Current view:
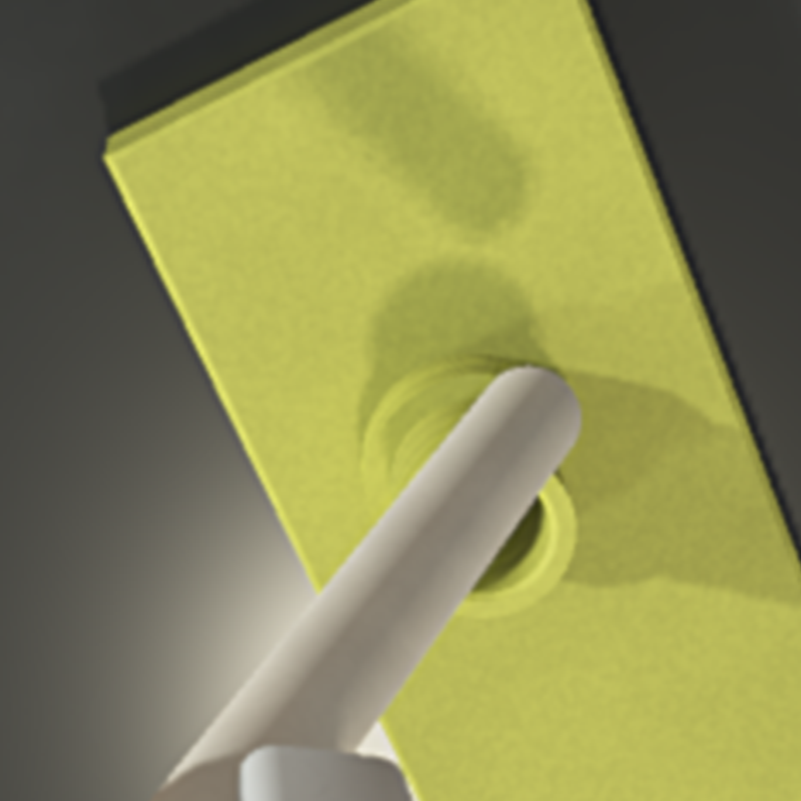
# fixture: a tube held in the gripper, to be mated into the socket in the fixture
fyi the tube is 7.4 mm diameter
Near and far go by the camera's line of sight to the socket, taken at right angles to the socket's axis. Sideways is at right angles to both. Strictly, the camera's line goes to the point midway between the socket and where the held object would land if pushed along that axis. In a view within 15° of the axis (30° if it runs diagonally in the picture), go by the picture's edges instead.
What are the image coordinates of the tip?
(531, 416)
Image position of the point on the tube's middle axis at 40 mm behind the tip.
(346, 658)
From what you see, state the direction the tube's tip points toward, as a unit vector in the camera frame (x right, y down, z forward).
[0.41, -0.53, 0.74]
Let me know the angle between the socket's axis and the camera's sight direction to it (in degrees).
21 deg
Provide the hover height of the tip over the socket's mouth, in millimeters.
3.2 mm
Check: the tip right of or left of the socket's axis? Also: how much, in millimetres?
right, 5.5 mm
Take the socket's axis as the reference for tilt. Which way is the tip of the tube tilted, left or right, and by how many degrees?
Right, 22 degrees
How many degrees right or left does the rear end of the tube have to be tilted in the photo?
22° right.
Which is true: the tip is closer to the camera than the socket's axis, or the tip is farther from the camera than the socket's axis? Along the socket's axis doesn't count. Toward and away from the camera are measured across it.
closer
